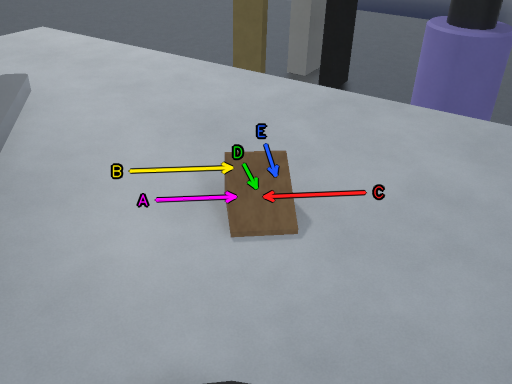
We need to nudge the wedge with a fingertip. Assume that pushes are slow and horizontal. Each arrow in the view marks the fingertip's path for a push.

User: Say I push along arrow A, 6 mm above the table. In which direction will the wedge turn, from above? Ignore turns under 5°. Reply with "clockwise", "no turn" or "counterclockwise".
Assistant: no turn
